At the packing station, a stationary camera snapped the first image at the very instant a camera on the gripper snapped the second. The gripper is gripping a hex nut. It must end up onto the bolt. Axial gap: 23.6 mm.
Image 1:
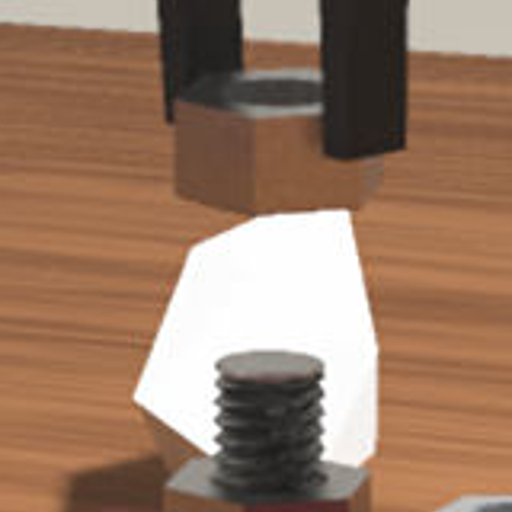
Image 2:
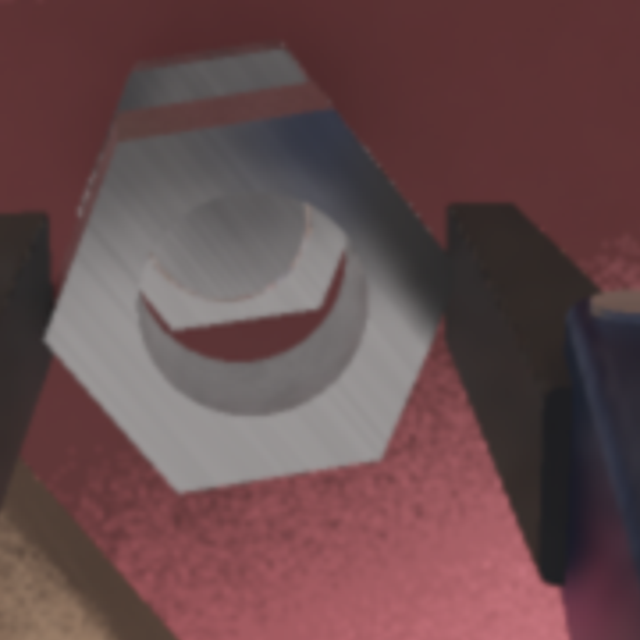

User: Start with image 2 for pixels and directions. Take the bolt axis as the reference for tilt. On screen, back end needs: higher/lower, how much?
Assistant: Higher, 3°

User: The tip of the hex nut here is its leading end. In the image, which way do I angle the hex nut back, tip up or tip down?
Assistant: Tip down

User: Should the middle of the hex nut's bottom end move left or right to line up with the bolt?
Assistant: left

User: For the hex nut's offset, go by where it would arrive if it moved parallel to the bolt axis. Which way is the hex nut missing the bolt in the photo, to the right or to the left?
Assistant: It's missing it to the right.

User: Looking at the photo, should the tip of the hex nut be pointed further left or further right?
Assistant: It should be pointed further right.

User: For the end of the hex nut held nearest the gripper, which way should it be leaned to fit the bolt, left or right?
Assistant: left
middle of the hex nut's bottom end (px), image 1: (279, 190)
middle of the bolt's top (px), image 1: (269, 360)
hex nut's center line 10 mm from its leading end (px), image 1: (280, 118)
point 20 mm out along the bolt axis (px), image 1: (270, 215)
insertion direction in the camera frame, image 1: [-0.01, 0.99, 0.10]
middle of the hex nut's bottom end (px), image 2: (241, 261)
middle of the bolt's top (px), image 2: (225, 218)
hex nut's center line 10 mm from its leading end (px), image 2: (249, 293)
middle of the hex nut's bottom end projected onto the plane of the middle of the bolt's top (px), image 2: (241, 213)
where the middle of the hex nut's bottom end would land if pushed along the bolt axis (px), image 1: (278, 361)
